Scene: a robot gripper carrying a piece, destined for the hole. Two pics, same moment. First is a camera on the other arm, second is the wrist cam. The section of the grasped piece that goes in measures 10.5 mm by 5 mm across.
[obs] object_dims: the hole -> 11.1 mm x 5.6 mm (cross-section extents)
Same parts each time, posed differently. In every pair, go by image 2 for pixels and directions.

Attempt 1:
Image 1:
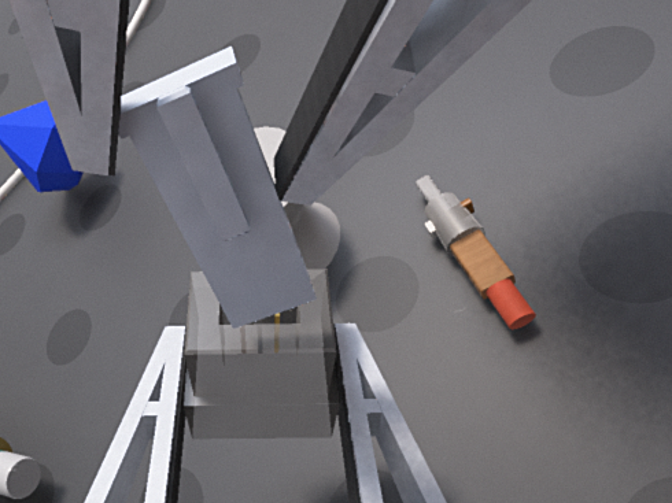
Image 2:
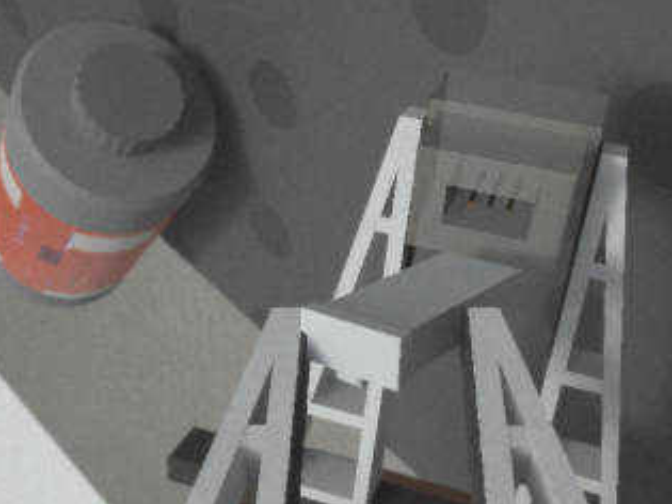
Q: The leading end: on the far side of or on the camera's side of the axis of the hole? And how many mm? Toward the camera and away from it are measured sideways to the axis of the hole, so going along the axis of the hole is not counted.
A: far side, 5 mm

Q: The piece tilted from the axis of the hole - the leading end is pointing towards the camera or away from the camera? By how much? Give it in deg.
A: away, 9°
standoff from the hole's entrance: 7 mm

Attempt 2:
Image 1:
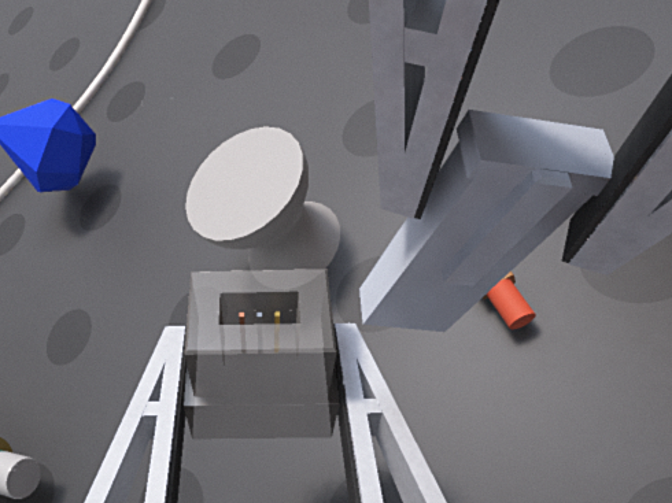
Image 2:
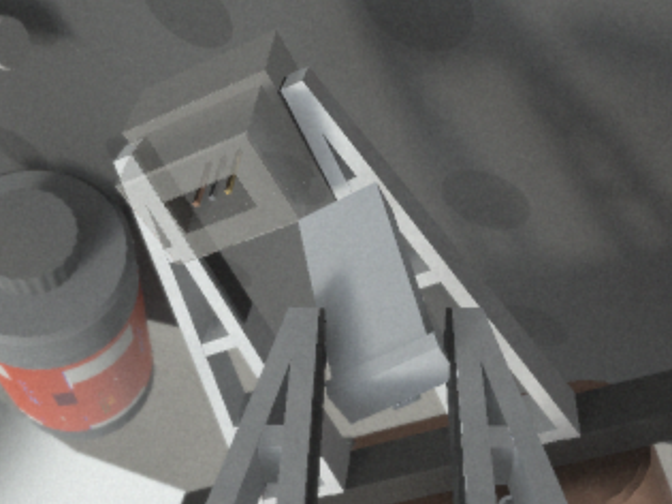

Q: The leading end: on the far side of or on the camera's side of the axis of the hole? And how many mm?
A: camera's side, 7 mm
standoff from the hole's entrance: 5 mm

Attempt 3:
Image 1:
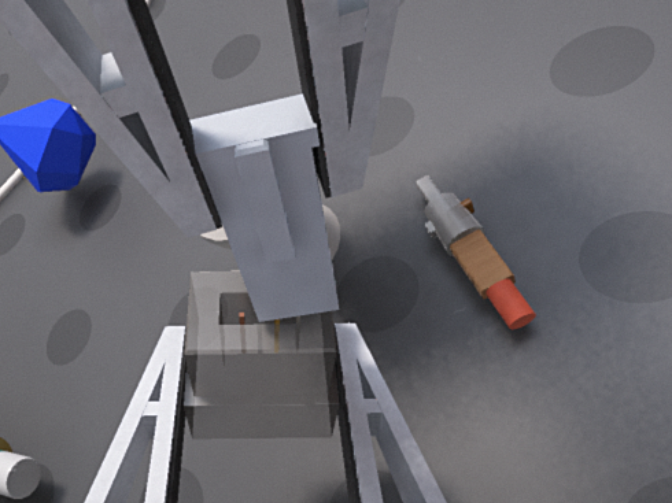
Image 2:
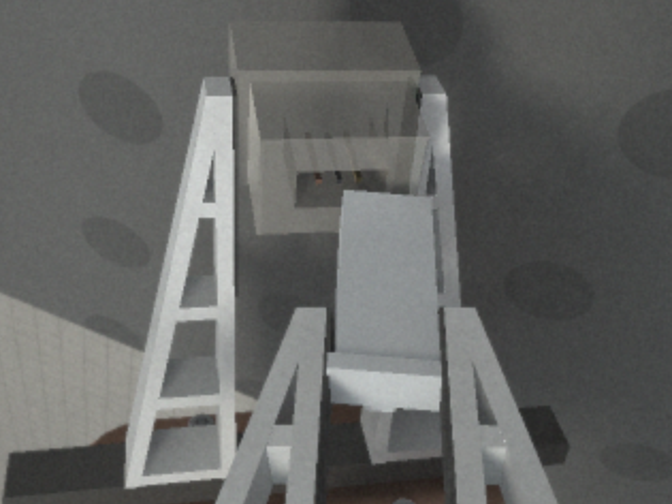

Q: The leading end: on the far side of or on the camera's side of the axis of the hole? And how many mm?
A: far side, 3 mm

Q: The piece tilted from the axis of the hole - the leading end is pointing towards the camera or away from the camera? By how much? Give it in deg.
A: away, 4°
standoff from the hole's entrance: 3 mm

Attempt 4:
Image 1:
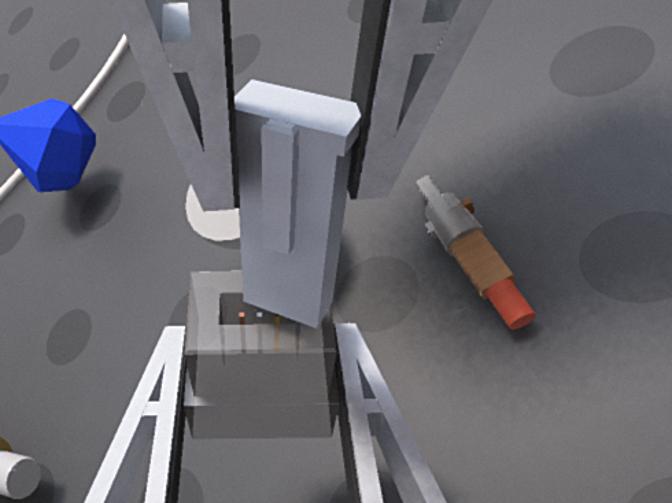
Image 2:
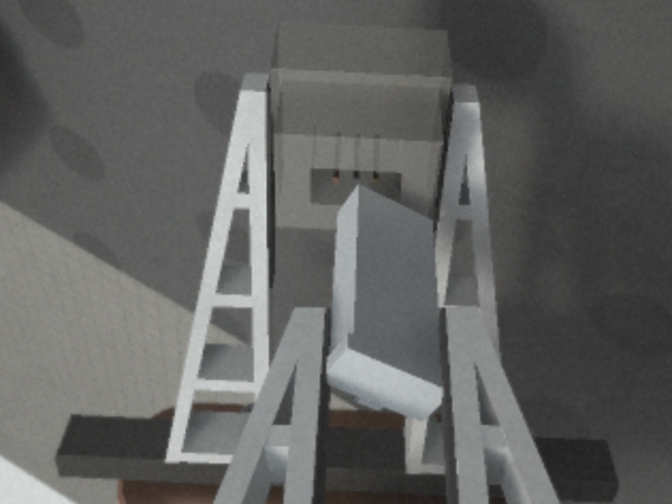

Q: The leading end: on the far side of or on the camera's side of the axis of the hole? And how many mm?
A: far side, 2 mm

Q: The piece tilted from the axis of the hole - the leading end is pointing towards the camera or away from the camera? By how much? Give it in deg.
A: away, 3°
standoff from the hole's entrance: 3 mm

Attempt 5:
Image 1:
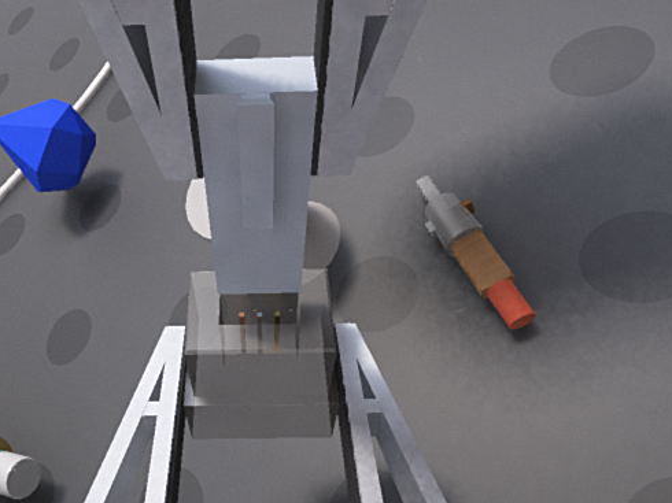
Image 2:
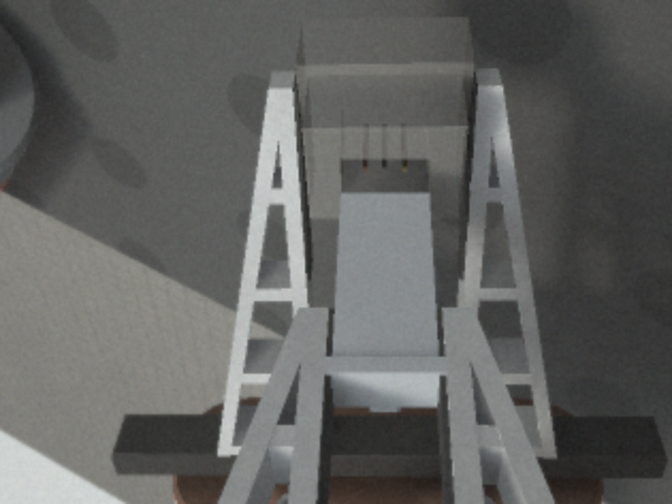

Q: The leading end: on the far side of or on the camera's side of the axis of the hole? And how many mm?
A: 0 mm

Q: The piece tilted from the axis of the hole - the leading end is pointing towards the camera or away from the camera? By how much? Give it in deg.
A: 0°
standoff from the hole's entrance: 6 mm

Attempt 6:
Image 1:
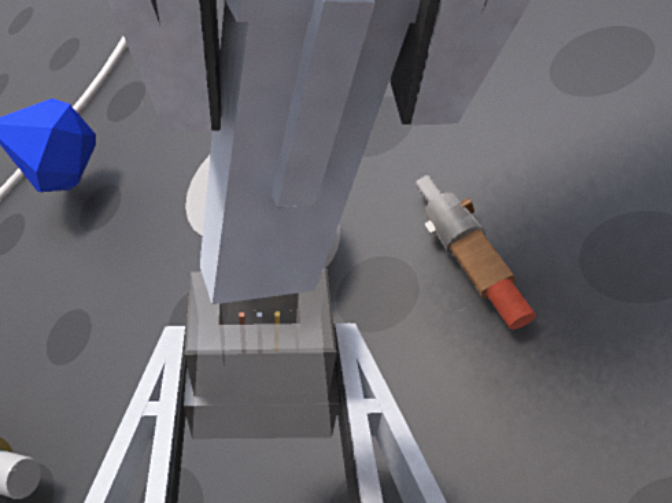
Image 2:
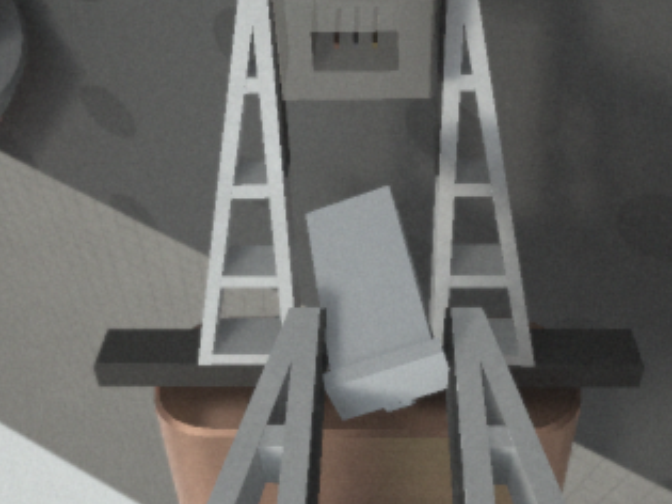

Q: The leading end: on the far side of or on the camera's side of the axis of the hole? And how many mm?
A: far side, 11 mm

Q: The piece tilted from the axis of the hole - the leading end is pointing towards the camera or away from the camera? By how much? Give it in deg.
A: away, 3°
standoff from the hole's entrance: 19 mm
